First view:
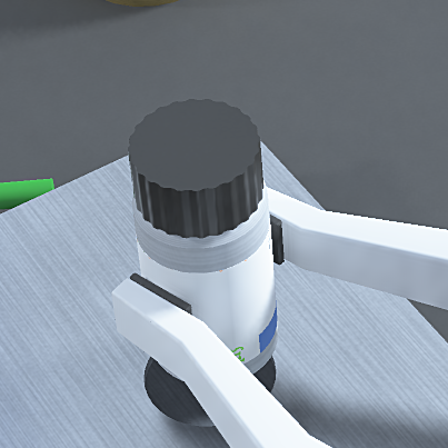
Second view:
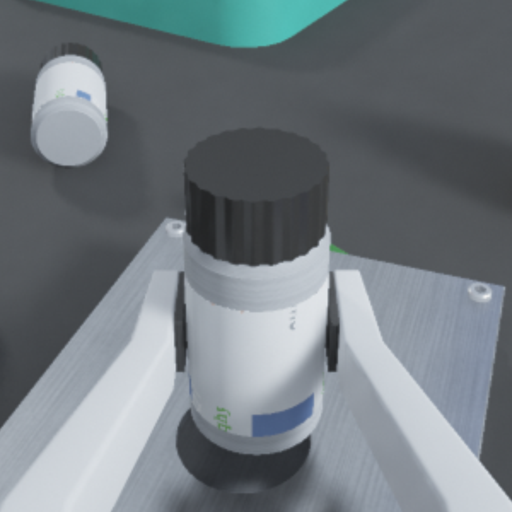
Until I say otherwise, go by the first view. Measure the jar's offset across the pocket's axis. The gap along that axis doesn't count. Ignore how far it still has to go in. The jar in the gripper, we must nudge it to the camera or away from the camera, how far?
To the camera, 1.9 mm.
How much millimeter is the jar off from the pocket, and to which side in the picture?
1.7 mm to the right
